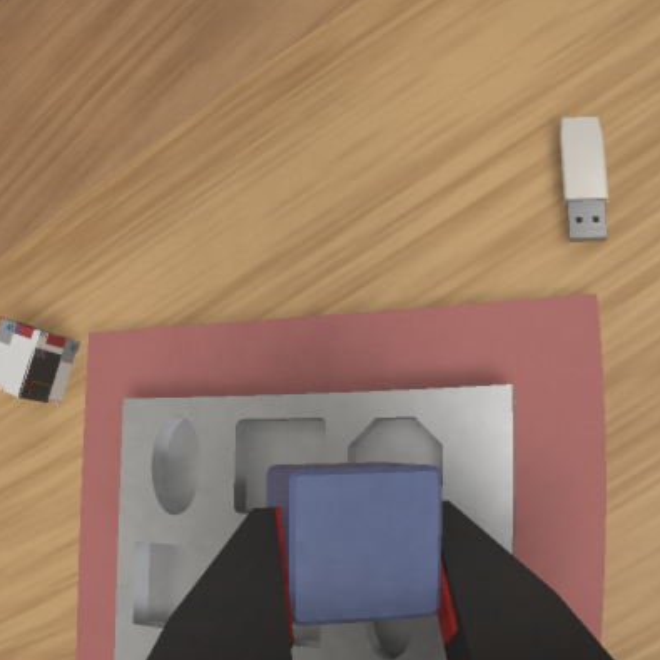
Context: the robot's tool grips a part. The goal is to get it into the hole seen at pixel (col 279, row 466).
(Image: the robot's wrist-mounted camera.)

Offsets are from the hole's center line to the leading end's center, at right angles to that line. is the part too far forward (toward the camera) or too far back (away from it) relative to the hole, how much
too far forward, 28.1 mm
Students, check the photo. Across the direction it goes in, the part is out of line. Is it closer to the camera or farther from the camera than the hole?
Closer
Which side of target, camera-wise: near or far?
Near.
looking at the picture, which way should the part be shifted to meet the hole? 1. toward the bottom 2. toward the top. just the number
2
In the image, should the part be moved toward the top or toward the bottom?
Top
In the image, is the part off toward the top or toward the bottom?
Bottom
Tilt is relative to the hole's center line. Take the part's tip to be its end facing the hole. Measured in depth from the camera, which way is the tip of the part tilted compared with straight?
Away from the camera
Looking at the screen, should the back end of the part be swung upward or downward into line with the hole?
upward
